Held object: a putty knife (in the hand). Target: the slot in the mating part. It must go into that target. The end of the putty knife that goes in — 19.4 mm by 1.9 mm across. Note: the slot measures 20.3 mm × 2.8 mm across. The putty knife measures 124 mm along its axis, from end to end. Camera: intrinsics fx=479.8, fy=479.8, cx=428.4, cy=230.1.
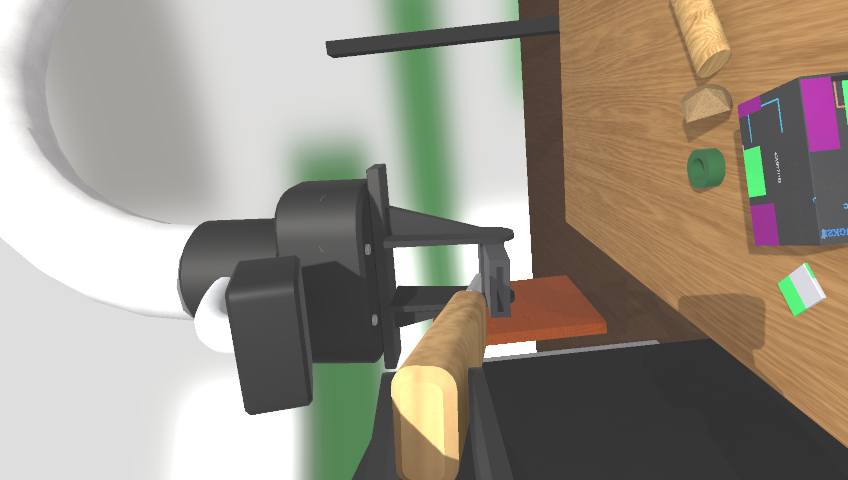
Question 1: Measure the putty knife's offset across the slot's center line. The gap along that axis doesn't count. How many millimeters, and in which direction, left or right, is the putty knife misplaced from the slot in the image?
9 mm, left
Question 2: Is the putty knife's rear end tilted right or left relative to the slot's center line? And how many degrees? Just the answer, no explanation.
Left, 5 degrees
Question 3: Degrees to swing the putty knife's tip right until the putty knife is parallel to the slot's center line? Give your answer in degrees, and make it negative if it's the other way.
-5
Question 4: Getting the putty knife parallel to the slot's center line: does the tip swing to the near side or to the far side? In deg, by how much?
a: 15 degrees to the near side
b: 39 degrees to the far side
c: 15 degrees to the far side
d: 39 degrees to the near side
a
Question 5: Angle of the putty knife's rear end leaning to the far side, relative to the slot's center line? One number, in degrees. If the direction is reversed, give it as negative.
-15
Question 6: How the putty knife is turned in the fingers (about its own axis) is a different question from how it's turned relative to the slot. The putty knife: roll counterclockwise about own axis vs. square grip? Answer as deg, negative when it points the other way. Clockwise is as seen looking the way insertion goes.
-2
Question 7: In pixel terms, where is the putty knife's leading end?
x=480, y=294
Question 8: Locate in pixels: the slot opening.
x=500, y=289
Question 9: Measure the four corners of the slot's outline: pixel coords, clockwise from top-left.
x=496, y=267, x=503, y=266, x=504, y=311, x=497, y=312
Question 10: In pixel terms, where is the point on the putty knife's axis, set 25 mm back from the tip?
x=475, y=307
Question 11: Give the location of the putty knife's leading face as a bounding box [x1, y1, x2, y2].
[478, 272, 482, 317]
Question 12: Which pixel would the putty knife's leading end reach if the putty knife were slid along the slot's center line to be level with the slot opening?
x=479, y=290
